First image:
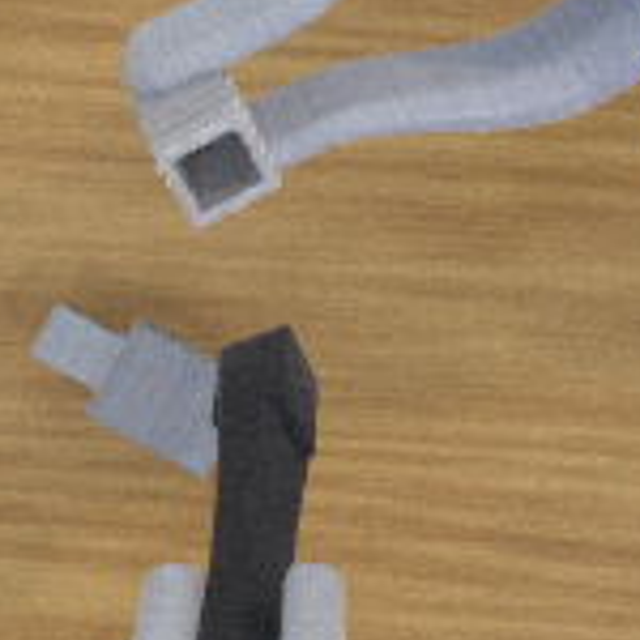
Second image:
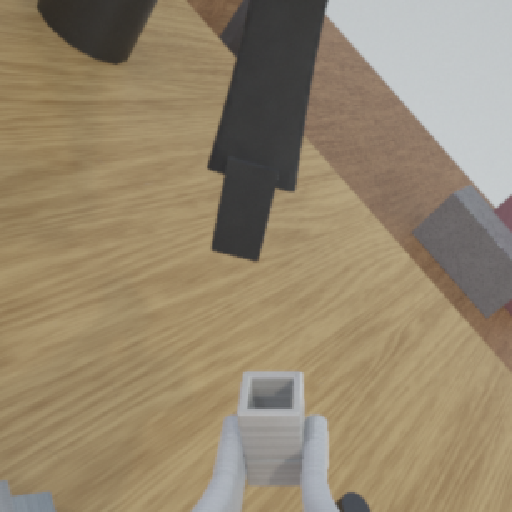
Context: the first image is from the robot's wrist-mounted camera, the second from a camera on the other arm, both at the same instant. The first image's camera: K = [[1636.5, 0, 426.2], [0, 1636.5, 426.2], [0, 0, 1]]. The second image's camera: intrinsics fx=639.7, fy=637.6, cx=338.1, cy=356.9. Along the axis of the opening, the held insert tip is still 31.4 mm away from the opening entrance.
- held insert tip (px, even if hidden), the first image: [270, 363]
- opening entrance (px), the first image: [219, 173]
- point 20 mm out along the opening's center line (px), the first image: [259, 266]
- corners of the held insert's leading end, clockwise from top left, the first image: [224, 347], [287, 323], [315, 379], [253, 402]
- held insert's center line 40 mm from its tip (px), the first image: [250, 582]
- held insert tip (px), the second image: [237, 248]
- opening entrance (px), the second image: [270, 391]
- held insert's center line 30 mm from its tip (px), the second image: [275, 64]
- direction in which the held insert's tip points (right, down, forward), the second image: [-0.27, 0.83, 0.49]
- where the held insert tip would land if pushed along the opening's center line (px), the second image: [253, 379]
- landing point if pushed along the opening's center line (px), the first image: [207, 209]
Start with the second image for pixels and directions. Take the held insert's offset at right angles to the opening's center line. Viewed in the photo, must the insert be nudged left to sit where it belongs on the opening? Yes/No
No
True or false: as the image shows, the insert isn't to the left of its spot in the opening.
False
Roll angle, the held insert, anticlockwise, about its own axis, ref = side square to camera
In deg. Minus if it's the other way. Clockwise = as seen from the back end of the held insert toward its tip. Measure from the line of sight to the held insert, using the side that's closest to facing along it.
-2.8
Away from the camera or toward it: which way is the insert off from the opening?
away
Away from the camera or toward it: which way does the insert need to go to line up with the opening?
toward
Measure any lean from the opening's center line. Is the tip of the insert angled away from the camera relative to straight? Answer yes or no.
no
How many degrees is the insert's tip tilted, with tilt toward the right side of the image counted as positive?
-17.3°
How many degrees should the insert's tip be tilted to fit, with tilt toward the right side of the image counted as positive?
17.3°
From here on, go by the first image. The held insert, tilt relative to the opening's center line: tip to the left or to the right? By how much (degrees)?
right, 13.0 degrees
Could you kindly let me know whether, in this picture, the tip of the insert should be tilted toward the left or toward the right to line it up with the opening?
The tip should be tilted toward the left.
